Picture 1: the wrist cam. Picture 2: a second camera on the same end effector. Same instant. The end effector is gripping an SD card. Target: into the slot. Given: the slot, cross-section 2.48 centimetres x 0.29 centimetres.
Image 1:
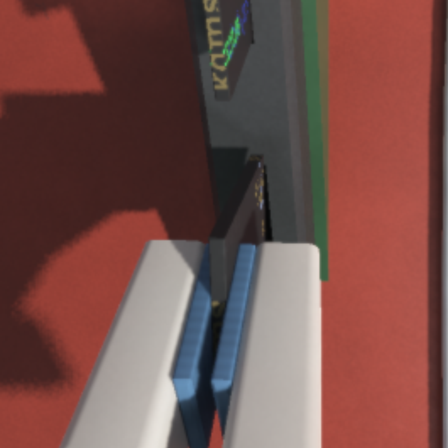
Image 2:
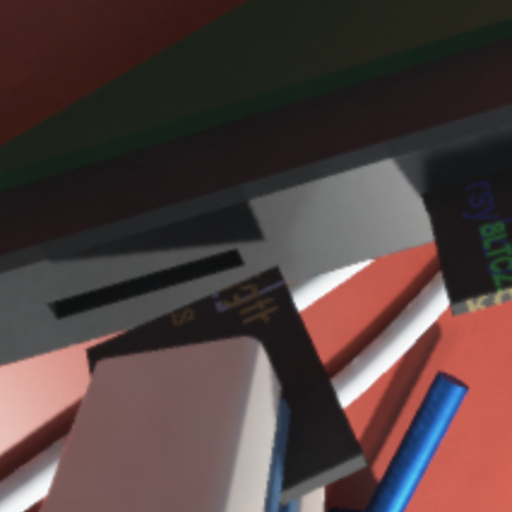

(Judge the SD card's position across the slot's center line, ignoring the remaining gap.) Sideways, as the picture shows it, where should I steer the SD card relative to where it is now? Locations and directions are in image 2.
Further left

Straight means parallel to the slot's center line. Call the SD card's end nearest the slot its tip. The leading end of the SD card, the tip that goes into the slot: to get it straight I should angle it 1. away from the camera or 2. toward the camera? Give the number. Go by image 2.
2

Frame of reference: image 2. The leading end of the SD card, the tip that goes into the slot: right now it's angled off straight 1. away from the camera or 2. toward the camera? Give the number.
1

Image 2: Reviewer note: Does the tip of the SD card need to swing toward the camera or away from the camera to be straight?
The tip needs to swing 6.7° toward the camera.

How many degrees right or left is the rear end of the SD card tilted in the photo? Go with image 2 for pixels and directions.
12.7° right.

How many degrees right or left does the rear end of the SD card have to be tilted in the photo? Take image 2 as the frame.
12.7° left.

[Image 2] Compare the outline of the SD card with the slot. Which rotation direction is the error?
Clockwise

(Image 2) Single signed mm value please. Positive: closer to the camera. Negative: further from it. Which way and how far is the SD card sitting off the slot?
2
